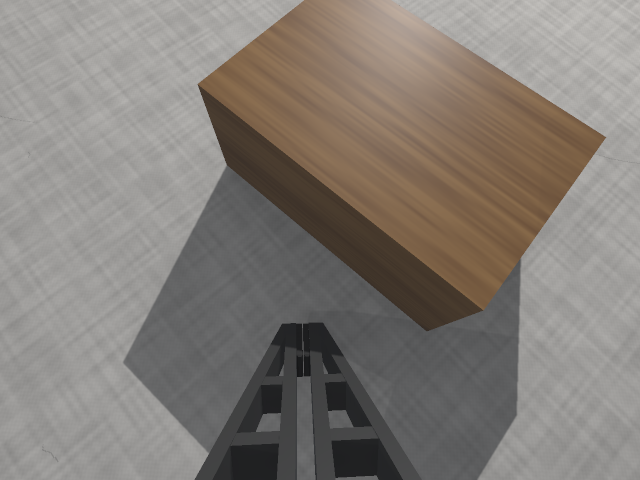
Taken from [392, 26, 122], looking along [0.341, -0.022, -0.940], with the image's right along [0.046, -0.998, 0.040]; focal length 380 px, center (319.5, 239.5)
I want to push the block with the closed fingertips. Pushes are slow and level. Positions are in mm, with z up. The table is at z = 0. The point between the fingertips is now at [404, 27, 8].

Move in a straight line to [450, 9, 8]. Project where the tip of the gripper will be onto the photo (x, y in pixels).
[364, 194]

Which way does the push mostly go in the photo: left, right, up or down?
up

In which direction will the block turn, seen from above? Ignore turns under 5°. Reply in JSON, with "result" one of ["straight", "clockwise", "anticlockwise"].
{"result": "straight"}

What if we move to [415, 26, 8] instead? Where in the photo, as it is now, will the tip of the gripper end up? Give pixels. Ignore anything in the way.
[308, 295]

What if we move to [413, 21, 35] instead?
[329, 281]
